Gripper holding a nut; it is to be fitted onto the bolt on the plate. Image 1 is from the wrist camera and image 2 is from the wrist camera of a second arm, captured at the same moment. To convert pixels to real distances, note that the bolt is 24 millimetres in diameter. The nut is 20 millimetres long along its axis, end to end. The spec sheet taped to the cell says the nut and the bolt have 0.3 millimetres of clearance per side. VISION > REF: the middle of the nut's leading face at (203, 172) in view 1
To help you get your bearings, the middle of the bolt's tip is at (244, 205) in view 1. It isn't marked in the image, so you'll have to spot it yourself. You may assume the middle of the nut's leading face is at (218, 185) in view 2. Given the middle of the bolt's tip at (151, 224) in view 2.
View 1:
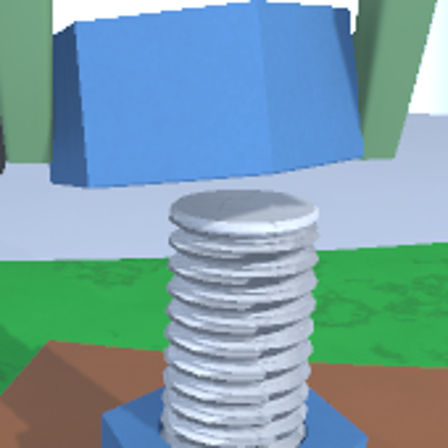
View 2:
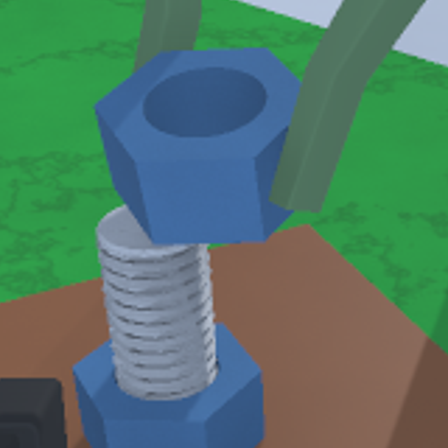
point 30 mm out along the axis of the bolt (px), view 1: (248, 8)
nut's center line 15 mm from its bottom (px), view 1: (194, 64)
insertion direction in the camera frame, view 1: [0.00, 1.00, 0.07]
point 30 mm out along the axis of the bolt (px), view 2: (136, 88)
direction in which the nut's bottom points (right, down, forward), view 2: [0.05, 0.67, 0.74]
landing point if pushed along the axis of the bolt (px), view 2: (220, 218)
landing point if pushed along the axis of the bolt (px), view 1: (202, 226)
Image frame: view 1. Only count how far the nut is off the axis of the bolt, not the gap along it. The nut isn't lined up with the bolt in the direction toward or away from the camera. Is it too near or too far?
Too near
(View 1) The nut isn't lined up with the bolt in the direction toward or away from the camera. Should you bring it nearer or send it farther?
Farther
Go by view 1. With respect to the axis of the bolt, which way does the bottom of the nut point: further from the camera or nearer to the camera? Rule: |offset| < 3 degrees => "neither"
nearer
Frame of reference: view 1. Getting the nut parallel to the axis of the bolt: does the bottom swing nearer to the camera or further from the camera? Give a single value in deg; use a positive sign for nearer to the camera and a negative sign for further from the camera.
-9
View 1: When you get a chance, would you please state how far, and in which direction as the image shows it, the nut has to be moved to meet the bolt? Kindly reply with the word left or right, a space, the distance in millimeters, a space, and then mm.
right 6.1 mm
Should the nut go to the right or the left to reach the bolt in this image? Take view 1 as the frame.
The right
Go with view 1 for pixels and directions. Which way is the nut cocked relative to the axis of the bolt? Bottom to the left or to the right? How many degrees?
6 degrees right
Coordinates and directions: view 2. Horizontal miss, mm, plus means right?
14.8 mm
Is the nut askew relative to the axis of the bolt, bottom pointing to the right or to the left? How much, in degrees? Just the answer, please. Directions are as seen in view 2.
5 degrees right
